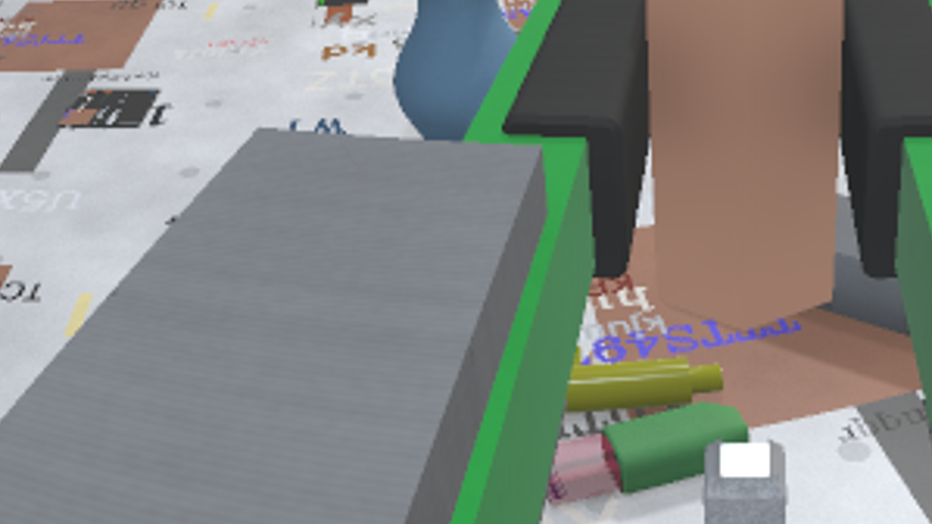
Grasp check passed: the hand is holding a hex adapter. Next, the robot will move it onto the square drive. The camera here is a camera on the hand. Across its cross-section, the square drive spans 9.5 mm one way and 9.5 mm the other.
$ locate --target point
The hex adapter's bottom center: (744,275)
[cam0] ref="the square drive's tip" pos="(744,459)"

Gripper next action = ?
It's lined up and straight, so guide it straight on.
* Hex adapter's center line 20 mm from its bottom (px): (744,106)
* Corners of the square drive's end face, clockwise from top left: (712,437), (777,437), (779,481), (710,481)
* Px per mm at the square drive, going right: 8.6
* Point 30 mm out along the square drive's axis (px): (744,254)
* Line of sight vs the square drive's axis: 45.8°
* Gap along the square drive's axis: 27 mm
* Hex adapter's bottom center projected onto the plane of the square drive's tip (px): (744,459)
